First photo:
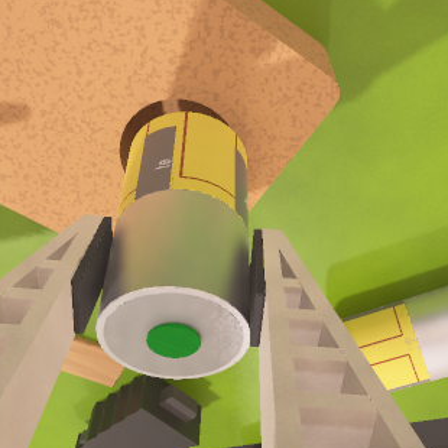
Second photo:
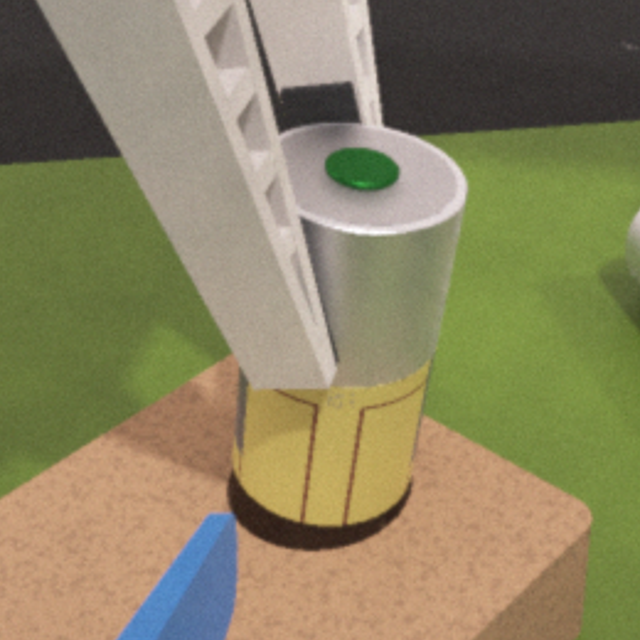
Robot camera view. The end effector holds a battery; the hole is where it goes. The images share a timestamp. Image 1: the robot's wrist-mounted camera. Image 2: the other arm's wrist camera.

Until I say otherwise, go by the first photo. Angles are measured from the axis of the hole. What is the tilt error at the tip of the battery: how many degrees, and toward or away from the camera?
9° toward the camera
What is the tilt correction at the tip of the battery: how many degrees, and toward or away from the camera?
9° away from the camera
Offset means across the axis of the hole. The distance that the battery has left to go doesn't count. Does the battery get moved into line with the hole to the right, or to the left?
left
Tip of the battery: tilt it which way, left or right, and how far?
2° to the right
